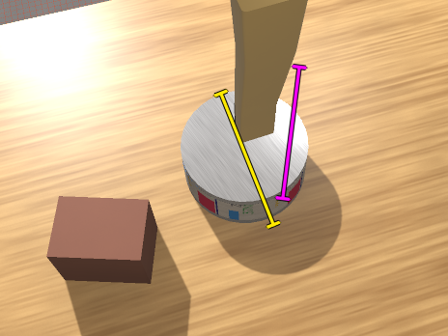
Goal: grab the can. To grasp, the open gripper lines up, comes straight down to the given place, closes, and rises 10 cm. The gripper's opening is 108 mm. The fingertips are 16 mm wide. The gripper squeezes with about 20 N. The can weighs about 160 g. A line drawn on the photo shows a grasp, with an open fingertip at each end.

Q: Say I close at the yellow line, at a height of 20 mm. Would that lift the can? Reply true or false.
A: true
